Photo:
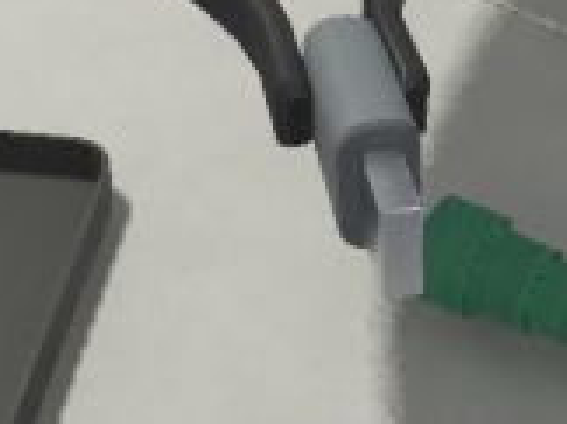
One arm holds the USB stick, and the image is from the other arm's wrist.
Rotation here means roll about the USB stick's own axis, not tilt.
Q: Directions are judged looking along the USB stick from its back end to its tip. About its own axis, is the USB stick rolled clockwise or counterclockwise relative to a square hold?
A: clockwise
